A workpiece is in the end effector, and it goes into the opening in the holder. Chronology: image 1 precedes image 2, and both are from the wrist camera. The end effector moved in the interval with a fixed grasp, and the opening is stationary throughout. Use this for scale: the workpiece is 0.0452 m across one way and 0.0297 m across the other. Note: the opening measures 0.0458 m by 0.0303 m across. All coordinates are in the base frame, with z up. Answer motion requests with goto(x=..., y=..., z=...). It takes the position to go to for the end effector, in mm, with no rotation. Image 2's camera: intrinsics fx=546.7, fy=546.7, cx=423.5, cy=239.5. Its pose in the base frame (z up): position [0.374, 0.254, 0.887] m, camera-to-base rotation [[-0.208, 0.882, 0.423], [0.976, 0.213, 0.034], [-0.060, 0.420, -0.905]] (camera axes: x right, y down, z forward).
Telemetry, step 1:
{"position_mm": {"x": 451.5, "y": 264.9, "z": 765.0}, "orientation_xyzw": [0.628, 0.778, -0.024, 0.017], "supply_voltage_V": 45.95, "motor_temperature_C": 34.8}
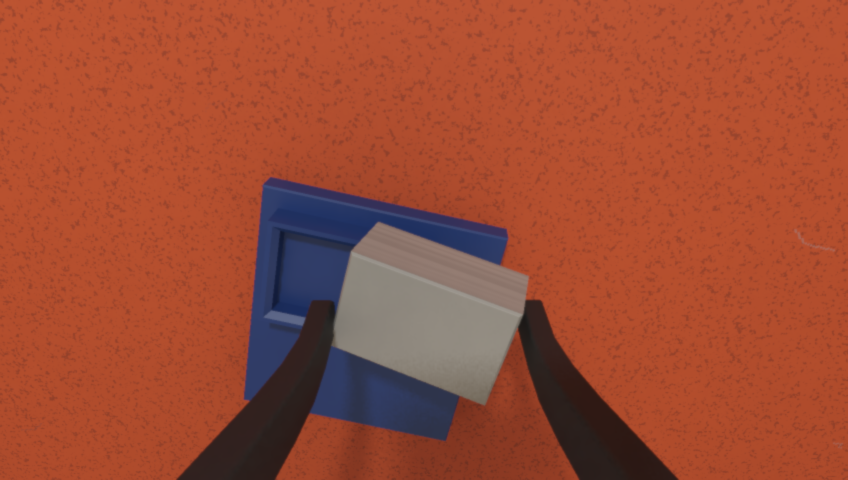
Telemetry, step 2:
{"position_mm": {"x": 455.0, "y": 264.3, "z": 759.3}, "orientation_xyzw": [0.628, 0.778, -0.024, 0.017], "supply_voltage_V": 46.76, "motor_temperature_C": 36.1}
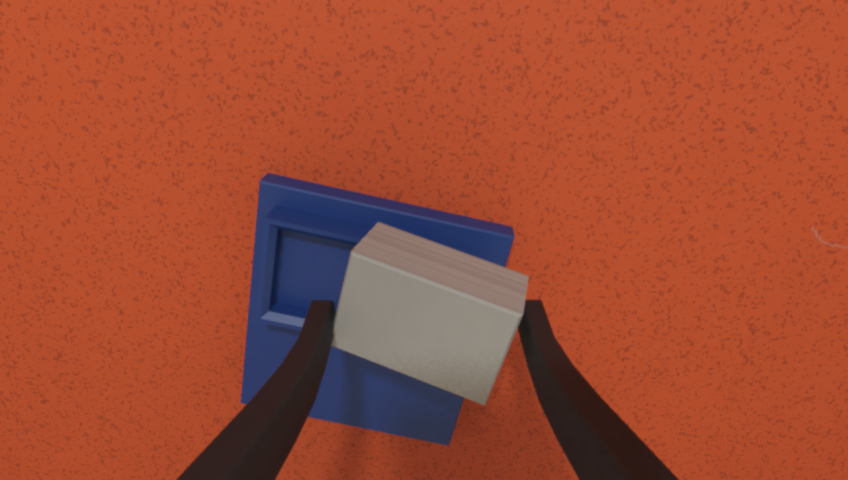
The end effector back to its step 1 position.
goto(x=451.5, y=264.9, z=765.0)
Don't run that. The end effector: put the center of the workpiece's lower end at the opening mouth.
goto(x=465.7, y=235.9, z=752.5)
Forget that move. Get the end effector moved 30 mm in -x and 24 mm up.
goto(x=425.0, y=264.3, z=783.3)
